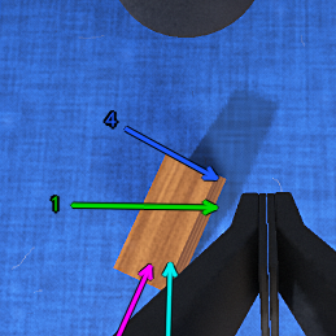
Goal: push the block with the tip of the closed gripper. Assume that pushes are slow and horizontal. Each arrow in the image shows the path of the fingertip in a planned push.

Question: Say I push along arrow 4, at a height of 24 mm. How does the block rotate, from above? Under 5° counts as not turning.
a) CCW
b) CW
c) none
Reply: b
